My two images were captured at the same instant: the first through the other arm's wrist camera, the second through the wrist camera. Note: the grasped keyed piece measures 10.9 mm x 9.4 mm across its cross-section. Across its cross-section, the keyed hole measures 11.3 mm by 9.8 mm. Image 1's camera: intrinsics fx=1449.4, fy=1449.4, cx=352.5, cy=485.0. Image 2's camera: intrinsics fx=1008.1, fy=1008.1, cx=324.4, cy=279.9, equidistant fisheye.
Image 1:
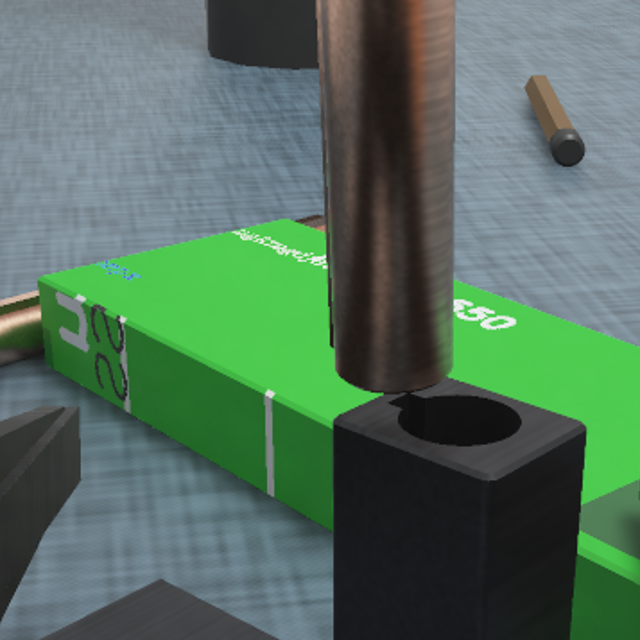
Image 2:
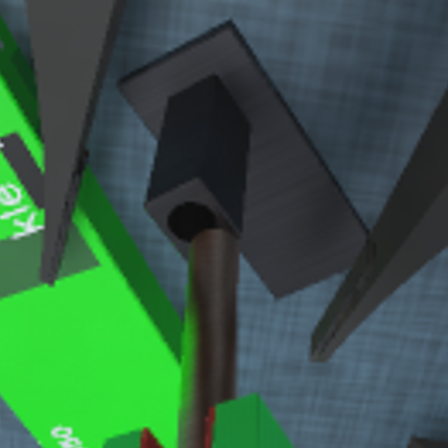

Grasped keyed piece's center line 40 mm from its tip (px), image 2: (209, 388)
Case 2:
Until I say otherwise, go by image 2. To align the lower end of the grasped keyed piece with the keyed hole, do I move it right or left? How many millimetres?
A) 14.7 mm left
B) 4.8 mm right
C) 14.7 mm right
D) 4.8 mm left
D
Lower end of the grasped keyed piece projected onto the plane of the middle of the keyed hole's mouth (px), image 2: (215, 236)
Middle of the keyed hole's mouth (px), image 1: (459, 419)
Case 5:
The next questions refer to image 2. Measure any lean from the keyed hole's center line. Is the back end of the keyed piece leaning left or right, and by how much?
Right, 2.2°
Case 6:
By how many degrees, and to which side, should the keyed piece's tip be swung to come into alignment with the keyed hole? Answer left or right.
2.2 degrees, right
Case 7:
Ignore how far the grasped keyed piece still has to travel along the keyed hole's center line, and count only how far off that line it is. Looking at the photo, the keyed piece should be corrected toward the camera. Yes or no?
Yes
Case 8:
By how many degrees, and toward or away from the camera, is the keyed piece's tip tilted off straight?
3.0 degrees, away from the camera.
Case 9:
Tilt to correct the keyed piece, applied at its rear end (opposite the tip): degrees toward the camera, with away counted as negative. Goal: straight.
-3.0°
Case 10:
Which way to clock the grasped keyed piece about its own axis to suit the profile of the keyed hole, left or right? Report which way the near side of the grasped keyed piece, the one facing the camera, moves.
Left
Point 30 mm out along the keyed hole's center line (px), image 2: (177, 326)
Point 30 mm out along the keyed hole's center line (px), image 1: (474, 26)
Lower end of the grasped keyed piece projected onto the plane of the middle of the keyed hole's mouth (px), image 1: (393, 410)
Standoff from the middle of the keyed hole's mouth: 3.5 mm
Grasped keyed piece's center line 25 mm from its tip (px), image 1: (388, 49)
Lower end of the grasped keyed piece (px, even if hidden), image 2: (214, 247)
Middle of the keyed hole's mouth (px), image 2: (192, 222)
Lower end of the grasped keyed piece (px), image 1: (394, 370)
